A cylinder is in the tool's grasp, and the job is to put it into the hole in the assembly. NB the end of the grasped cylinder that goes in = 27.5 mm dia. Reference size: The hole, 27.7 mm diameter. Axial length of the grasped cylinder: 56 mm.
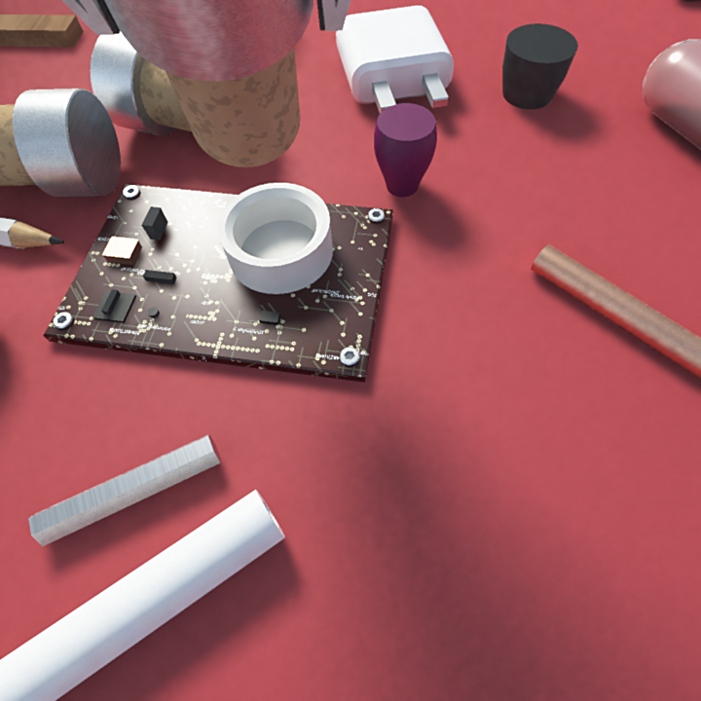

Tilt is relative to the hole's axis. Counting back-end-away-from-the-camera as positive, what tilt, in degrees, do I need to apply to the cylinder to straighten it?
20 degrees

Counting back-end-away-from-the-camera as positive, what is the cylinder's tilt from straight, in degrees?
-20 degrees

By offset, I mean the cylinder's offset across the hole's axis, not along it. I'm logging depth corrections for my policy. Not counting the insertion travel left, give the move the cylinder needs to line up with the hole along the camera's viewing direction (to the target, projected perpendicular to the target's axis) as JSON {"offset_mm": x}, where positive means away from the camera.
{"offset_mm": 2}
